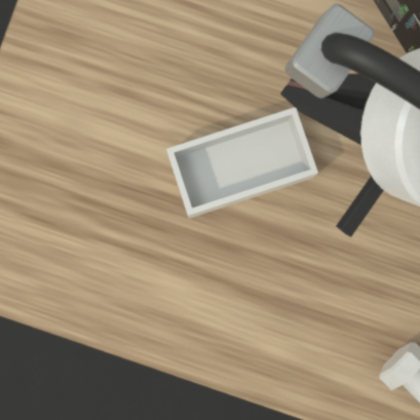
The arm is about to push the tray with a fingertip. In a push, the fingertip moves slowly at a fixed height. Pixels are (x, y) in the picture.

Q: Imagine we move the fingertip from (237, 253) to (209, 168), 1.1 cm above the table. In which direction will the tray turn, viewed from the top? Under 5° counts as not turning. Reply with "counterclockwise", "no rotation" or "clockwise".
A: clockwise
